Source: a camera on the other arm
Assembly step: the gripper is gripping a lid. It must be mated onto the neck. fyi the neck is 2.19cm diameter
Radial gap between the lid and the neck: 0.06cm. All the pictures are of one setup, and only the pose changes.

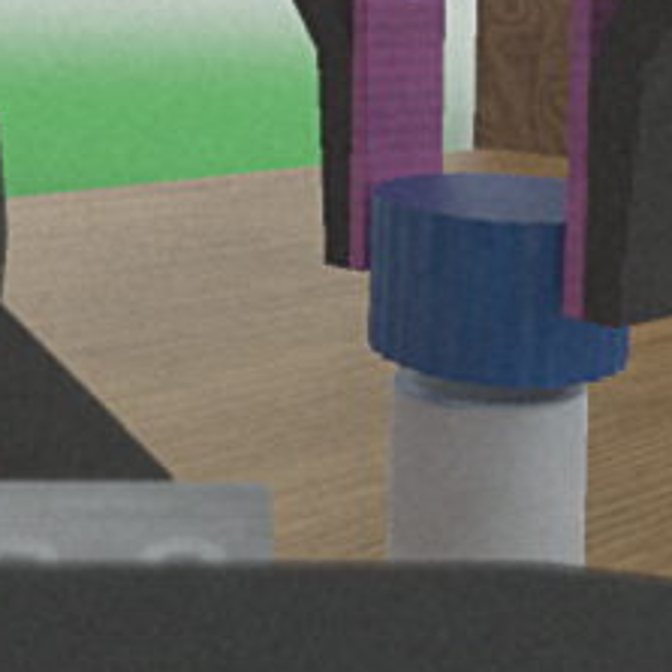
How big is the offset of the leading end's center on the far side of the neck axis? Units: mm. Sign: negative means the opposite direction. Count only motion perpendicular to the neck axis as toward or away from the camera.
-3.5
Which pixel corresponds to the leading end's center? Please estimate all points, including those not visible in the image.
[495, 347]
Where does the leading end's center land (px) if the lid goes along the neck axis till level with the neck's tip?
[494, 389]
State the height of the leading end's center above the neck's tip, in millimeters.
4.8 mm

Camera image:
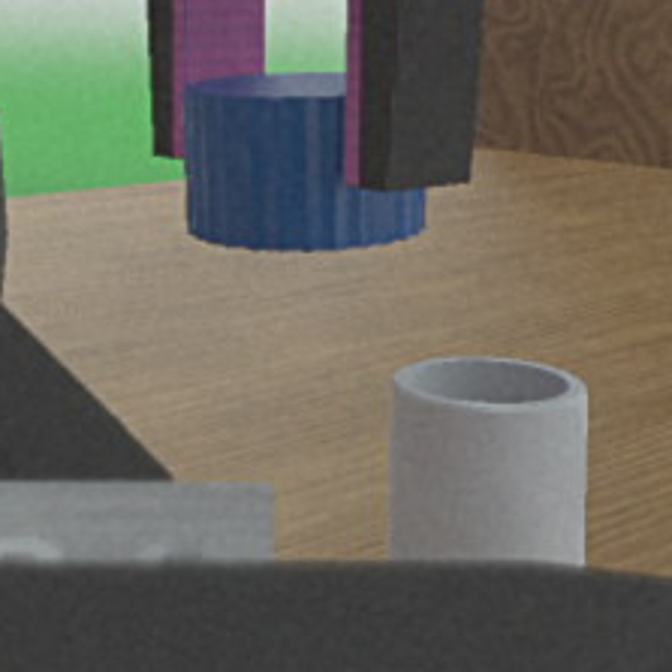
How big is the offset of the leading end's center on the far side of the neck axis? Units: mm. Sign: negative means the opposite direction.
6.6
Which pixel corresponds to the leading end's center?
[305, 226]
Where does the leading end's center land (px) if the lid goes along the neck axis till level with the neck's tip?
[304, 359]
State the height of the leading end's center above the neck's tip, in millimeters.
16.0 mm
